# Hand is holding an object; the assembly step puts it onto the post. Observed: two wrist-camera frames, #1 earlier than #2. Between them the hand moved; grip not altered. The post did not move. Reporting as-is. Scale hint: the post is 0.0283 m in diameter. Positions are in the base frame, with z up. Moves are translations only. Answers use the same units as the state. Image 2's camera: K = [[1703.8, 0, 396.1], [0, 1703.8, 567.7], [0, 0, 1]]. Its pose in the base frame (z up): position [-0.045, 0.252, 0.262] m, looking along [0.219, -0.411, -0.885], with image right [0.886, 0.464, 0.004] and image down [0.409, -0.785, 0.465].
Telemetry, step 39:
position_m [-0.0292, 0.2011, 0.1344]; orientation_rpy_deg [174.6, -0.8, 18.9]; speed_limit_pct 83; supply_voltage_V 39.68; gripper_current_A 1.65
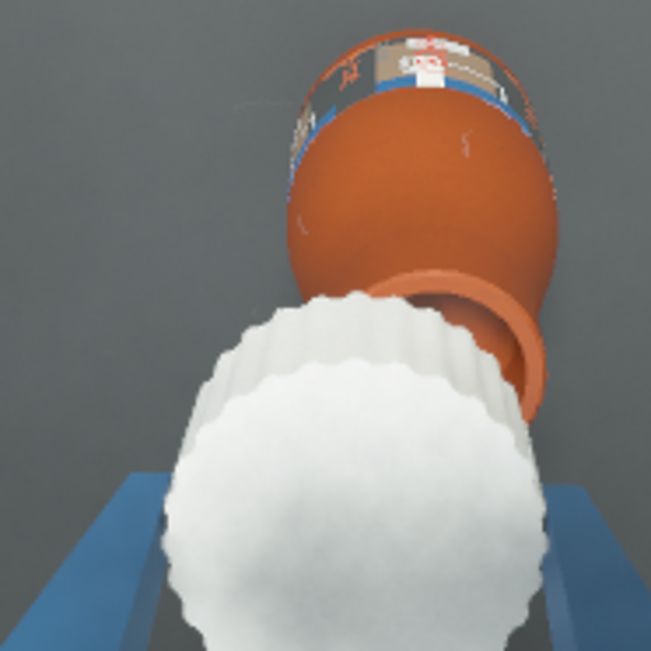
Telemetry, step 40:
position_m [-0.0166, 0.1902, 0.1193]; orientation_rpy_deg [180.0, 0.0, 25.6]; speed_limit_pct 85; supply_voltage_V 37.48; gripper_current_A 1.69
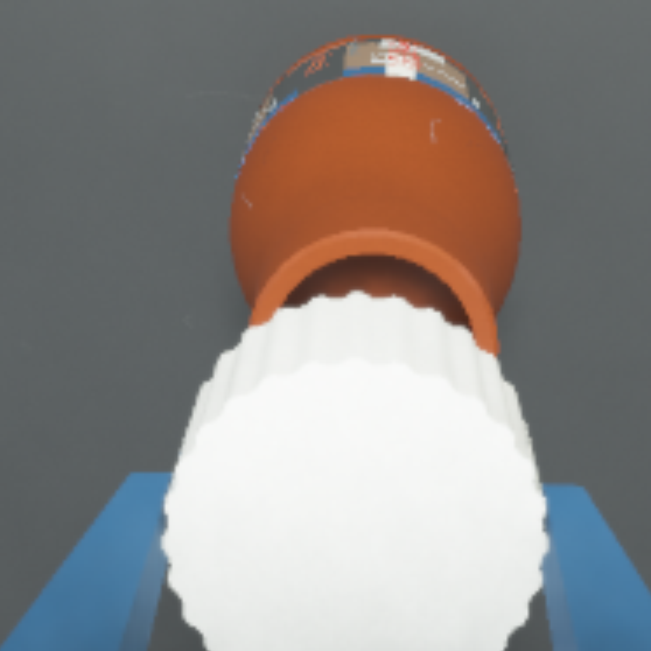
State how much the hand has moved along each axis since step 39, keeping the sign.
[0.0126, -0.0109, -0.0151]
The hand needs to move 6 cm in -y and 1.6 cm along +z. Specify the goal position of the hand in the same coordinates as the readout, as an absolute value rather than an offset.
[-0.0166, 0.1302, 0.1353]
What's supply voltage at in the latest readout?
37.48 V
